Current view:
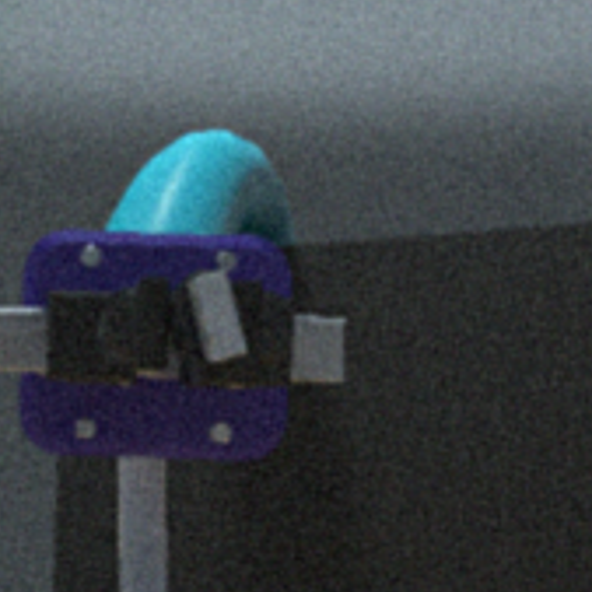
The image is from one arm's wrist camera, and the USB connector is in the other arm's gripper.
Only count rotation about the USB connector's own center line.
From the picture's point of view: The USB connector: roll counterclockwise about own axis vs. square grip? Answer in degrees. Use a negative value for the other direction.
16
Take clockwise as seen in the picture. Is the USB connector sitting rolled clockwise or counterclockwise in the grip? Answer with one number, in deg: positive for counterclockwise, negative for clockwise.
16
